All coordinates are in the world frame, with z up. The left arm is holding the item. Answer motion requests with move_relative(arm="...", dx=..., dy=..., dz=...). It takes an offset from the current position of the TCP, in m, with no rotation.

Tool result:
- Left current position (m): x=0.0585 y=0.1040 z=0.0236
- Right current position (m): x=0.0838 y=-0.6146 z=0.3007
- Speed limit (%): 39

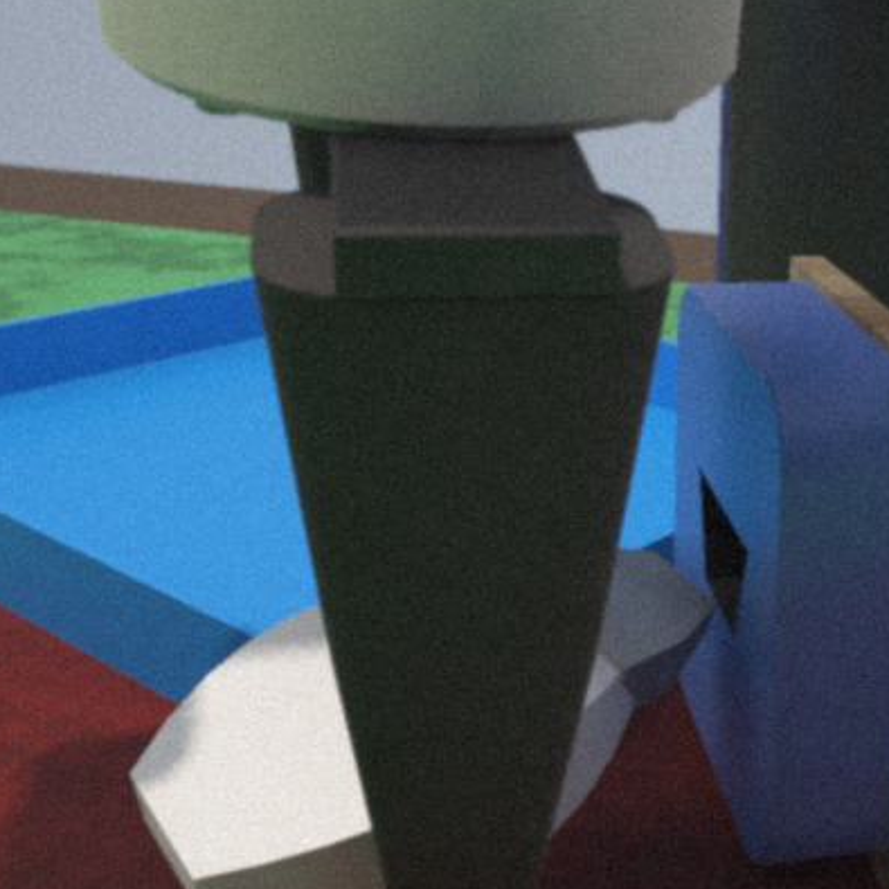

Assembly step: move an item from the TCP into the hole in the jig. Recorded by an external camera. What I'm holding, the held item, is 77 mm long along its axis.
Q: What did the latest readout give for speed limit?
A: 39%

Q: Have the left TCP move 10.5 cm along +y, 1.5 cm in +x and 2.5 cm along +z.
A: move_relative(arm="left", dx=0.0150, dy=0.1050, dz=0.0250)
